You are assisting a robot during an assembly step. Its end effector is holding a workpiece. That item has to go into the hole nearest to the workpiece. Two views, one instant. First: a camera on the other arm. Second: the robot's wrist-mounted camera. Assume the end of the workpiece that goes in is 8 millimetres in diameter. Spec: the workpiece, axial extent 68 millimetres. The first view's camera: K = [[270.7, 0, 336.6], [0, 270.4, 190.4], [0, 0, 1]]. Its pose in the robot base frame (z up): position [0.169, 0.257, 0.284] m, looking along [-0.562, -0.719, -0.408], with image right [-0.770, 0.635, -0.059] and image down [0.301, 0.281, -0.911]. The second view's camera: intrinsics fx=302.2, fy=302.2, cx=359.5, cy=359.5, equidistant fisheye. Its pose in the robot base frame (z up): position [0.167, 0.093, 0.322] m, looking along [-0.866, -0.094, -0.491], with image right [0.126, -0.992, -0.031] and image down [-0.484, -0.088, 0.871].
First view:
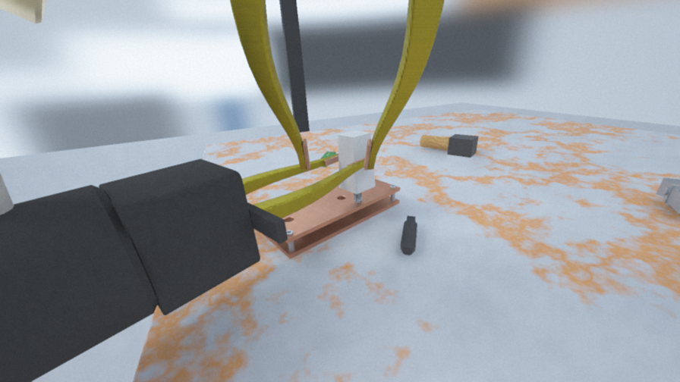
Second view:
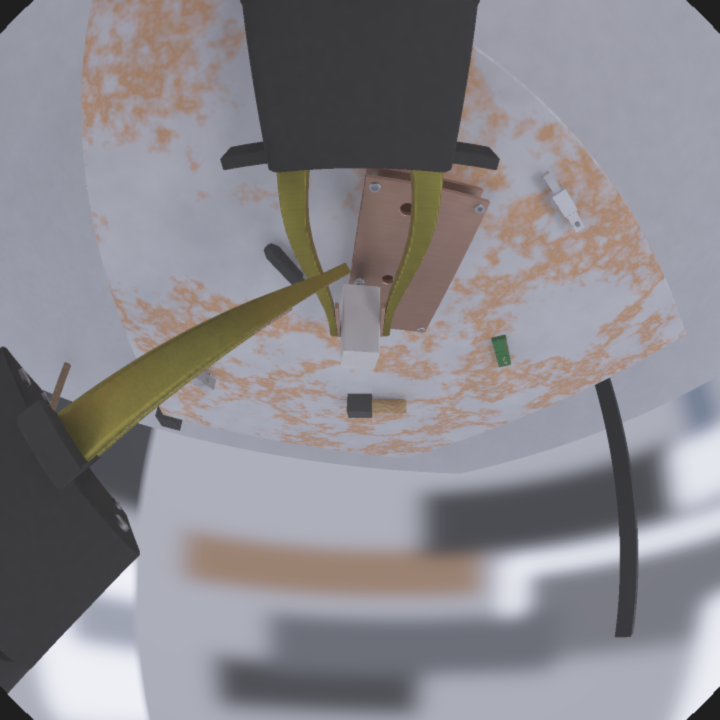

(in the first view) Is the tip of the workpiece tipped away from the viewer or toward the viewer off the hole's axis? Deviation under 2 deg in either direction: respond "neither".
neither
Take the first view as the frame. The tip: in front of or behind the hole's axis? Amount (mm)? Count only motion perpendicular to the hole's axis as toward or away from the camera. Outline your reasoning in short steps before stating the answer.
The first view: tip at (358, 201), hole at (341, 197)
The second view: tip at (359, 282), hole at (387, 279)
Let g be the gap along the axis, d the offset away from the first view's camera, and s the offset to the right in the first view
s ≈ 17.0 mm
In the first view it looks -4.5 mm out along the axis: 0.9 g + 0.43 d - 0.01 s = -4.5
In the second view it looks -21.2 mm across the axis (right is positive): 0.59 d - 0.8 s = -21.2
Solving: g = 1.3 mm, d = -12.9 mm
=> In front, 12.9 mm
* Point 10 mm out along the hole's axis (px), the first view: (340, 188)
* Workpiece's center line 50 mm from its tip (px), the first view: (355, 152)
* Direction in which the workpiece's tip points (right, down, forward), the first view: [0.08, 0.92, 0.39]
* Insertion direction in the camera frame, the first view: [0.06, 0.91, 0.41]
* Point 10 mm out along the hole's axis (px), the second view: (388, 289)
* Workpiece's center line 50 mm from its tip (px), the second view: (359, 336)
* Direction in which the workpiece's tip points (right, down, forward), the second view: [0.00, -0.87, 0.49]
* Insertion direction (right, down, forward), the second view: [0.03, -0.87, 0.49]
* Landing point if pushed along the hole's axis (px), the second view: (359, 280)
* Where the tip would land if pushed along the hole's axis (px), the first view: (358, 202)
